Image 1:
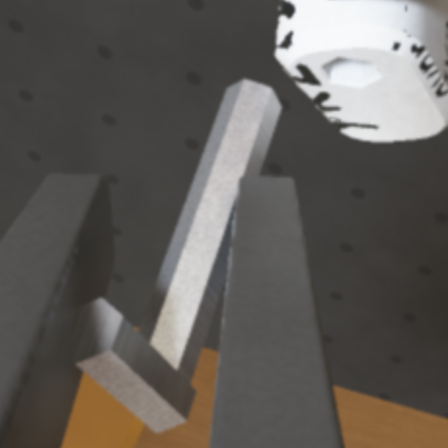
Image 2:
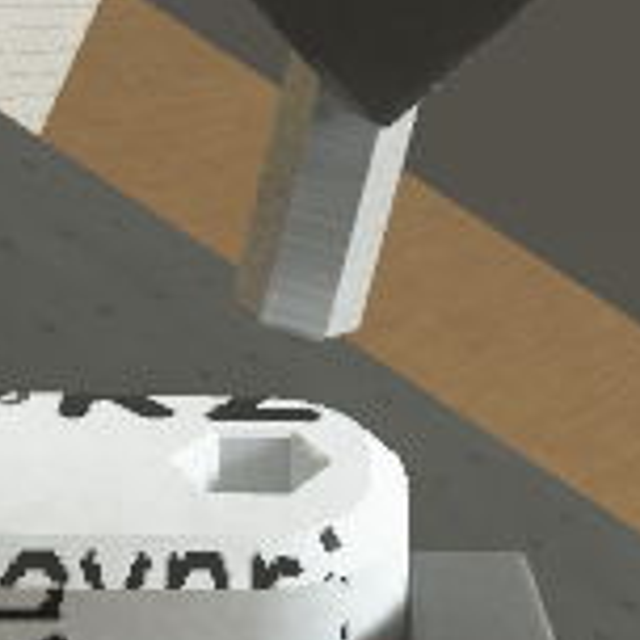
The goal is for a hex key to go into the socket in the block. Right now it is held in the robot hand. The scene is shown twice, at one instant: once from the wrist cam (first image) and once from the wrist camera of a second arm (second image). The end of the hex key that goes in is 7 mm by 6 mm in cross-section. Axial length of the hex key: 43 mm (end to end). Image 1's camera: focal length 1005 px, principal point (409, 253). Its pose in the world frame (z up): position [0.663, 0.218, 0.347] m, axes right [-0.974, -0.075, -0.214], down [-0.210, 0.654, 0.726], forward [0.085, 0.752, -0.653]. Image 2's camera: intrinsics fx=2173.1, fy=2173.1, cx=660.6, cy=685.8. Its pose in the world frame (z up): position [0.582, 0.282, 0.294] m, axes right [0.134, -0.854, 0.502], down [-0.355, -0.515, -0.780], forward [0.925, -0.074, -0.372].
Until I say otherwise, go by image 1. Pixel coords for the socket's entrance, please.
(350, 72)
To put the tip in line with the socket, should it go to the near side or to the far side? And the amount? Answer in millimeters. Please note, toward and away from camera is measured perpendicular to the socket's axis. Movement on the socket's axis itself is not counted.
near side, 3.1 mm
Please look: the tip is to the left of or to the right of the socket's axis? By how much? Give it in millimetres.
left, 11.4 mm
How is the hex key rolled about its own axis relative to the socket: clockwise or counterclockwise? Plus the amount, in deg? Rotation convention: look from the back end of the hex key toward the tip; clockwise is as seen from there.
clockwise, 2 degrees
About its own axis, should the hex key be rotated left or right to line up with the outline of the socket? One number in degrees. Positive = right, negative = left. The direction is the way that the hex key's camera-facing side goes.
-2
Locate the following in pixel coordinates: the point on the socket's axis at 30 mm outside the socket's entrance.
(335, 309)
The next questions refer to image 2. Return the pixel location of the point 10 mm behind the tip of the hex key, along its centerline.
(338, 142)
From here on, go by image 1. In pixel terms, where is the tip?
(255, 94)
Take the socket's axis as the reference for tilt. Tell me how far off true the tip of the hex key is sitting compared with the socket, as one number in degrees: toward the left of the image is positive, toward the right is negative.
-11°
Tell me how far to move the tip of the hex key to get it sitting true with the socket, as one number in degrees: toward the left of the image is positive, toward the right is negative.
11°
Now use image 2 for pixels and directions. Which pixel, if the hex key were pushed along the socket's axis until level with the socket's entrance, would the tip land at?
(294, 365)
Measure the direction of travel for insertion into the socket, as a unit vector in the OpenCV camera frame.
[-0.08, 0.84, 0.54]
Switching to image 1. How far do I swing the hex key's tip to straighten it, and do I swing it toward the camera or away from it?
11°, toward the camera
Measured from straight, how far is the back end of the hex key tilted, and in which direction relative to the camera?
11°, toward the camera
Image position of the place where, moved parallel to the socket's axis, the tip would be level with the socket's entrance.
(257, 74)
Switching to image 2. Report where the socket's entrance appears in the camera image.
(251, 460)
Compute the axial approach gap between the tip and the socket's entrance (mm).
2.7 mm
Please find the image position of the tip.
(294, 319)
